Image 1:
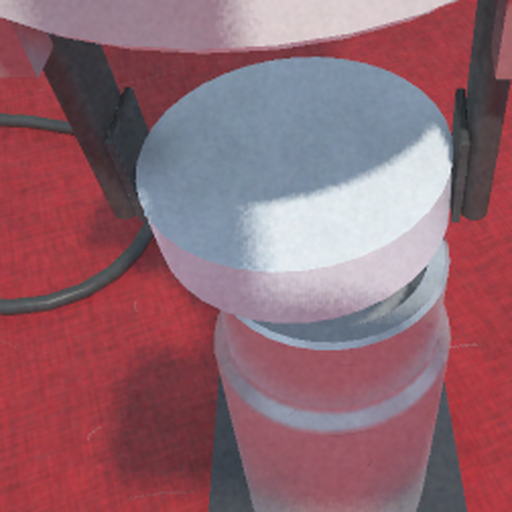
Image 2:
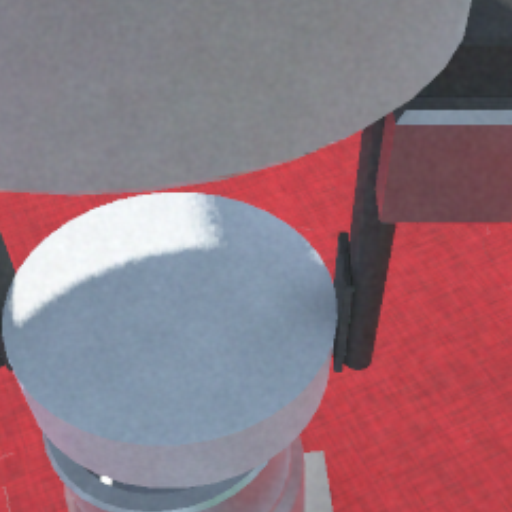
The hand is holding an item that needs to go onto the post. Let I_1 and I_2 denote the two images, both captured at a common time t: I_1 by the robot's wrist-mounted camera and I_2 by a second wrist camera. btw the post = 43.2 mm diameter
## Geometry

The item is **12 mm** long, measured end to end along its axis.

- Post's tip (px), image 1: (331, 248)
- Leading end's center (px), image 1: (305, 203)
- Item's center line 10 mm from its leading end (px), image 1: (297, 159)
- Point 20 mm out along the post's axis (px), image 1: (330, 164)
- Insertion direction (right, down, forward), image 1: [-0.04, 0.68, 0.73]
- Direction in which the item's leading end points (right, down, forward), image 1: [0.03, 0.65, 0.76]
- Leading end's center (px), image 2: (178, 353)
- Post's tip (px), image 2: (164, 400)
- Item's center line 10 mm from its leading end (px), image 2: (173, 312)
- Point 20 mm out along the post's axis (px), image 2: (142, 331)
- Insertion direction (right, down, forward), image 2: [0.04, 0.53, 0.85]
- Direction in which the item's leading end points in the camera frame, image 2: [-0.02, 0.57, 0.82]
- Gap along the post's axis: 12.3 mm
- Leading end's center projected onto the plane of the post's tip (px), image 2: (188, 394)
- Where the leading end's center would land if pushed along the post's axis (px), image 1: (308, 252)

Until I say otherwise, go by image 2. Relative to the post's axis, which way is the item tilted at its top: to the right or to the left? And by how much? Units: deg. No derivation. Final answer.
Right, 4.5°

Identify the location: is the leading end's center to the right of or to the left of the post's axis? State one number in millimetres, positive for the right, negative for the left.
4.4

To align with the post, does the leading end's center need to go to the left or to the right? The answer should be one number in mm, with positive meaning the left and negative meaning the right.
4.4

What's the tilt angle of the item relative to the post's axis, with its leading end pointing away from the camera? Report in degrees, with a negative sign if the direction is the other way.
-1.1
